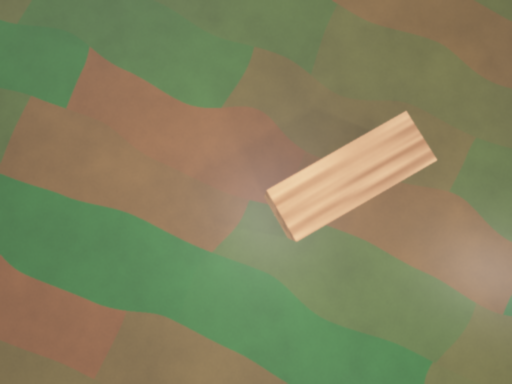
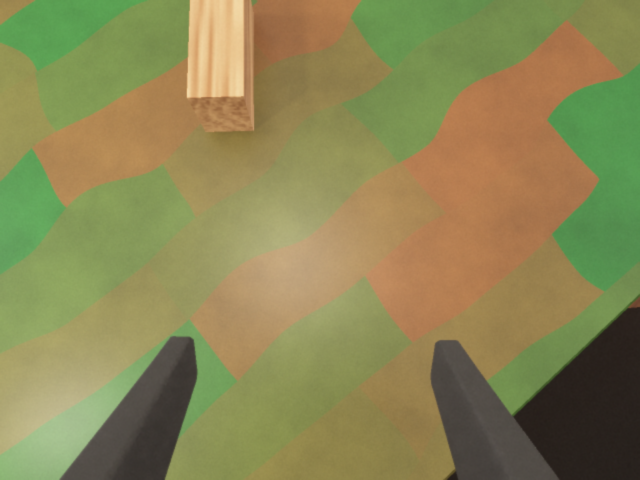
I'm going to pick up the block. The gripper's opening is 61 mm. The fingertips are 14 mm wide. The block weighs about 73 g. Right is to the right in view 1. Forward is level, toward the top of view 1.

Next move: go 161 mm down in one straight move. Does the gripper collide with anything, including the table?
Yes.
